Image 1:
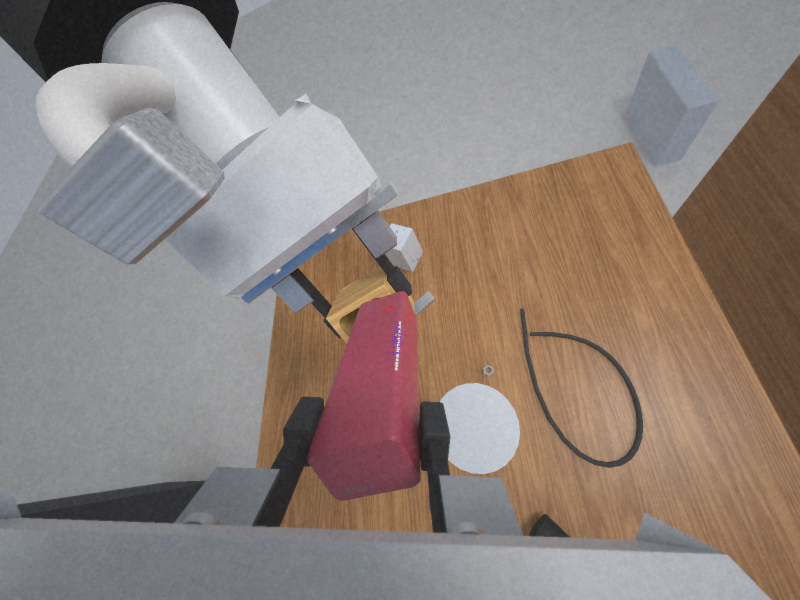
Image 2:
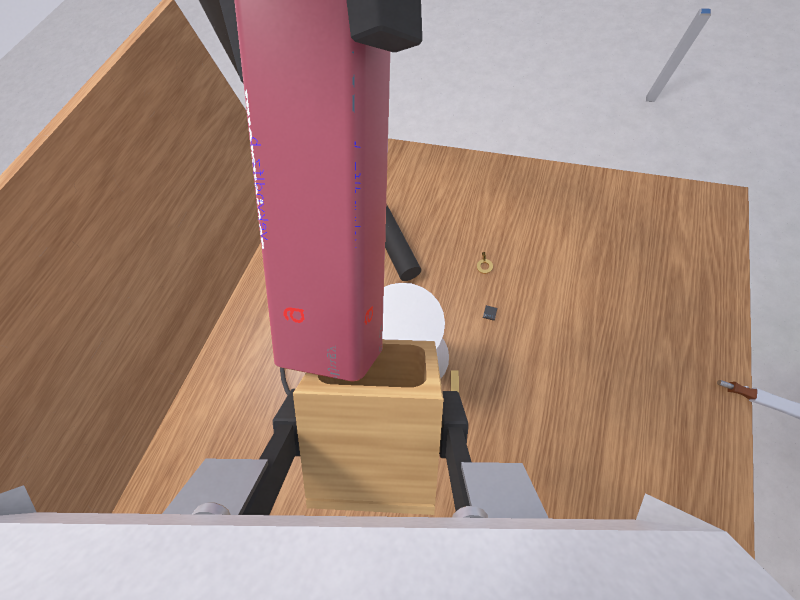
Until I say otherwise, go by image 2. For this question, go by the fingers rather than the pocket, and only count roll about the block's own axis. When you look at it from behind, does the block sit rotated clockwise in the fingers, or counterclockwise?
counterclockwise

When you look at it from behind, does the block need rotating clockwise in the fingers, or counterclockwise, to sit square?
clockwise

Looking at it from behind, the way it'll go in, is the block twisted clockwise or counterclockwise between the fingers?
counterclockwise

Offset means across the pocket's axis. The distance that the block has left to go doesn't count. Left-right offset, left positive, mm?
13 mm

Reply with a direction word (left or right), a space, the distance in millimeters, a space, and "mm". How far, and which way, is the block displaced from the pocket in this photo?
left 13 mm

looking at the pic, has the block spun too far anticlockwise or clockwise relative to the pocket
clockwise

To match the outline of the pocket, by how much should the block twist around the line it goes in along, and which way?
Anticlockwise, 12°.

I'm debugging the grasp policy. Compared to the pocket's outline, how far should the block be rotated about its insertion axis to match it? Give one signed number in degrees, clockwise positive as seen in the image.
-12°
